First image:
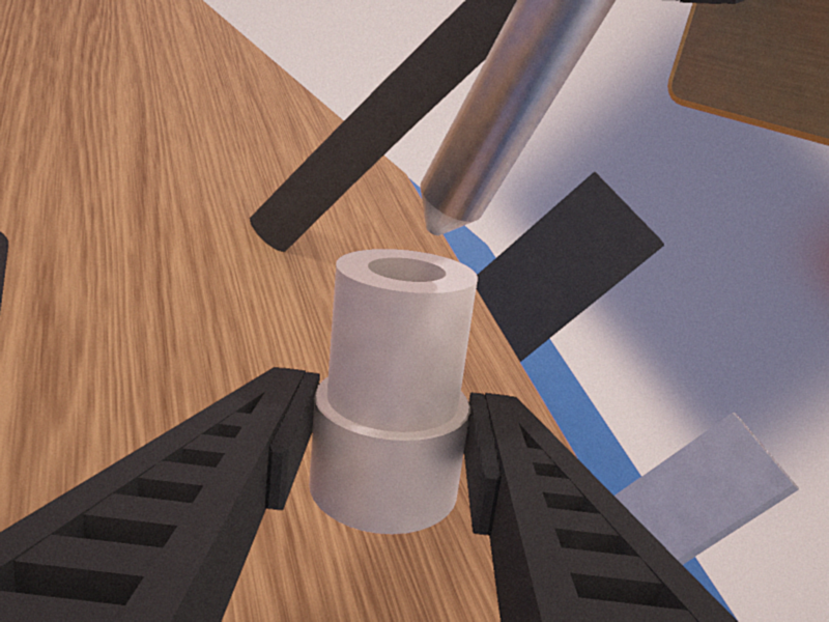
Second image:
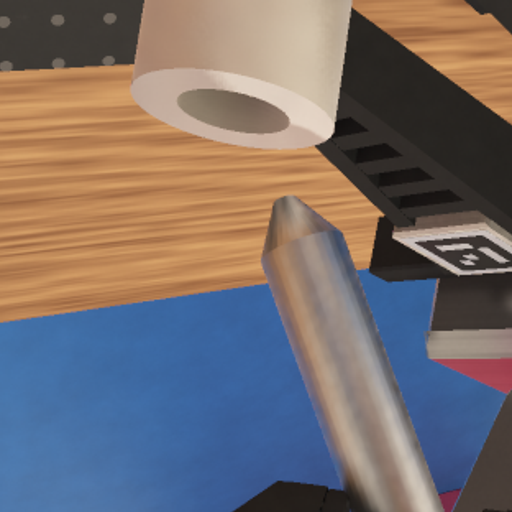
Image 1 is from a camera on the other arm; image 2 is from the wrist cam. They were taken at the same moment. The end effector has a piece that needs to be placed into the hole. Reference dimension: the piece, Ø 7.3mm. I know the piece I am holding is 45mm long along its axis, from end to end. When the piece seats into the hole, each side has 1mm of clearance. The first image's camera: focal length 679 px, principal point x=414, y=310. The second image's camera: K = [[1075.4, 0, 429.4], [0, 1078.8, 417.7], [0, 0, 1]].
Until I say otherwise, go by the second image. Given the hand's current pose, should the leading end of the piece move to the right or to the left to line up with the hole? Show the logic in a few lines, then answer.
Tip at x=284, y=199, hole at x=233, y=112
Gap along the axis ≈ 6.2 mm
Pushed straight in, it lands at x=294, y=128
Its miss has a component of 62.5 px to the right
Scale that way ≈ 12.17 px/mm
Offset = 62.5 / 12.17 = 5.1 mm
=> left
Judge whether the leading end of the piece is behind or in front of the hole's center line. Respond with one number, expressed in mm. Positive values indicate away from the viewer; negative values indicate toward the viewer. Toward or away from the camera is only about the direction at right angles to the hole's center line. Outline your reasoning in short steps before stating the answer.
The second image: tip at x=284, y=199, hole at x=233, y=112
The first image: tip at x=433, y=229, hole at x=407, y=269
Let g be the gap along the axis, d the offset away from the second image's camera, and s the offset to the right in the second image
s ≈ 5.1 mm
In the second image it looks 6.1 mm out along the axis: 0.94 g + 0.33 d - 0.01 s = 6.1
In the first image it looks 2.4 mm across the axis (right is positive): -0.77 d + 0.63 s = 2.4
Solving: g = 6.2 mm, d = 1.1 mm
=> 1.1
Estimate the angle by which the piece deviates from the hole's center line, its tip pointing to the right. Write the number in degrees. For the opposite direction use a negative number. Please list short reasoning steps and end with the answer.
Tip at x=284, y=199
20 mm back along its center line: x=365, y=423
If it were straight, that would be at x=250, y=435
The difference has a component of 111.6 px to the right
At about 12.09 px/mm, that's 111.6 / 12.09 = 9.2 mm
Its rear end leans asin(9.2 / 20) = 27° that way, so its tip points to the left
=> -27
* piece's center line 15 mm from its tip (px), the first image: x=501, y=111
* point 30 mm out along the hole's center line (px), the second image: x=179, y=472
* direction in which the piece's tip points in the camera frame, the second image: [-0.34, -0.94, 0.04]
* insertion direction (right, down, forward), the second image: [0.13, -0.99, 0.09]
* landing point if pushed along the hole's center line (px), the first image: x=427, y=283
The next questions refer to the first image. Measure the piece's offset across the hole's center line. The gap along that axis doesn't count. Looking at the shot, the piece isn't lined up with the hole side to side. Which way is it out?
Right
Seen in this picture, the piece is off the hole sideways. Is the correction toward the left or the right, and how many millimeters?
Toward the left, 2.5 mm
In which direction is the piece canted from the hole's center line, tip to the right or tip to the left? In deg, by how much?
19 degrees left
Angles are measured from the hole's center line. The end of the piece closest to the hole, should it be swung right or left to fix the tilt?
It should be swung right.
